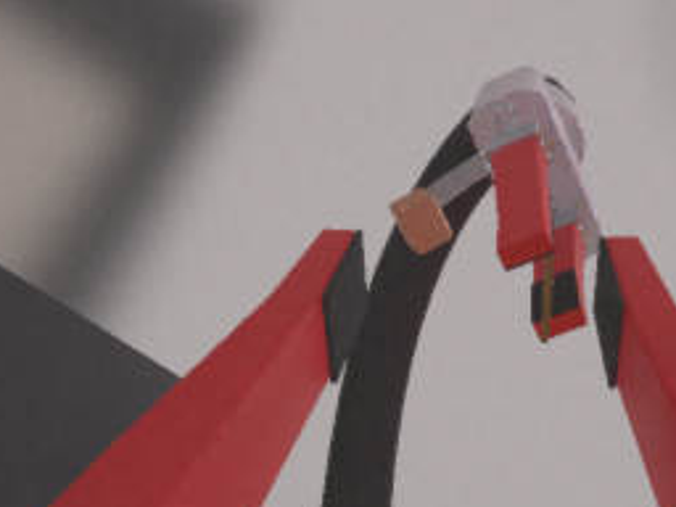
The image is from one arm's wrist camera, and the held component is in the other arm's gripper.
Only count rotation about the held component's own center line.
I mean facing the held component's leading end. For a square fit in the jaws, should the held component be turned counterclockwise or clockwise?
Counterclockwise
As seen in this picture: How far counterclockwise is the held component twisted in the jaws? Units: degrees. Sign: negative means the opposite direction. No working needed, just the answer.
-27
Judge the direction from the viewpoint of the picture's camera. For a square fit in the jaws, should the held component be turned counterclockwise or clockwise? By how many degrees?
27 degrees counterclockwise
